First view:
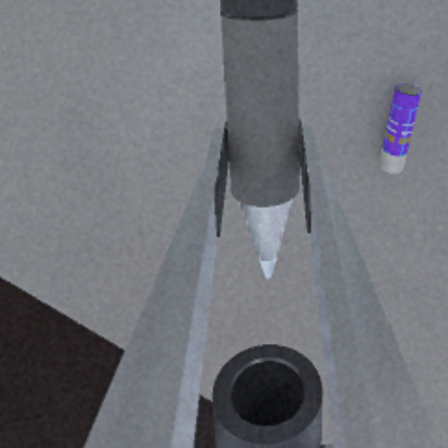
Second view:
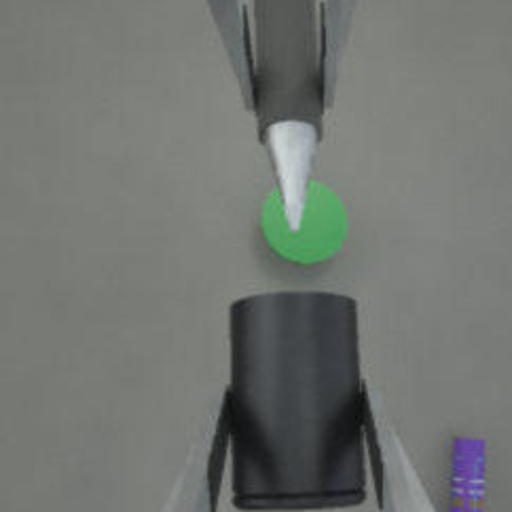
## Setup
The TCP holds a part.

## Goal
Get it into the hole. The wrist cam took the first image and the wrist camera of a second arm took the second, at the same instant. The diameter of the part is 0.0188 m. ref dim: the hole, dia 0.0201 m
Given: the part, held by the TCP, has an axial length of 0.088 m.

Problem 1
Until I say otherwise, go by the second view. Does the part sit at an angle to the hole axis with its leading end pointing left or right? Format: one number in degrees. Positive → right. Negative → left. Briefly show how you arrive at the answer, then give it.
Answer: Leading end at x=294, y=231
50 mm back along its center line: x=287, y=75
If it were straight, that would be at x=289, y=70
The difference has a component of 1.7 px left
At about 3.38 px/mm, that's 1.7 / 3.38 = 0.5 mm
Its rear end leans asin(0.5 / 50) = 1° that way, so its leading end points right
Answer: 1
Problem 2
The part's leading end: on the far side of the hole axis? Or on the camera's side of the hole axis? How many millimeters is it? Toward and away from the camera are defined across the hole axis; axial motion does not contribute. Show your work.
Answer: The second view: leading end at x=294, y=231, hole at x=293, y=306
The first view: leading end at x=268, y=276, hole at x=267, y=390
Let g be the gap along the axis, d the offset away from the second view's camera, and s the offset to the right in the second view
s ≈ 0.9 mm
In the second view it looks 21.0 mm out along the axis: 0.98 g - 0.22 d = 21.0
In the first view it looks 28.7 mm out along the axis: 0.62 g + 0.79 d = 28.7
Solving: g = 25.2 mm, d = 16.6 mm
Answer: 16.6 mm to the far side
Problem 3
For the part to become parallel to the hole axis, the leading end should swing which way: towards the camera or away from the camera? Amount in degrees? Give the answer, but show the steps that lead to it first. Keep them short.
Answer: Leading end at x=294, y=231
50 mm back along its center line: x=287, y=75
If it were straight, that would be at x=289, y=70
The difference has a component of 4.7 px away from the camera
At about 1.88 px/mm, that's 4.7 / 1.88 = 2.5 mm
Its rear end leans asin(2.5 / 50) = 3° that way, so its leading end points towards the camera
Answer: 3 degrees away
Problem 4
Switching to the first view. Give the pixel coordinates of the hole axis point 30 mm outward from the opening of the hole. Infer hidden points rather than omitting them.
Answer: x=265, y=308
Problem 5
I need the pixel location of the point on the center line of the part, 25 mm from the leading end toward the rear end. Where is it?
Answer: x=265, y=201
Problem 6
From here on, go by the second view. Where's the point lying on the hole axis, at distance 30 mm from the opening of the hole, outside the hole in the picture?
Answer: x=289, y=192
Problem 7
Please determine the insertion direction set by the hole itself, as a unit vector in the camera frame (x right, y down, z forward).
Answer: [0.04, 0.97, -0.23]
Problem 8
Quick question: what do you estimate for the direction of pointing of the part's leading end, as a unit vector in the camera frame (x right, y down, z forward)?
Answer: [0.05, 0.96, -0.28]
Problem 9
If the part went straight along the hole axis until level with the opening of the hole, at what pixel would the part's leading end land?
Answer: x=297, y=320
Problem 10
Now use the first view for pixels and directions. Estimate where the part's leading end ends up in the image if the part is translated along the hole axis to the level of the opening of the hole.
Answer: x=269, y=340
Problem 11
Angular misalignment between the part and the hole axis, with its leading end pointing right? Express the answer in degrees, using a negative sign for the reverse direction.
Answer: 1
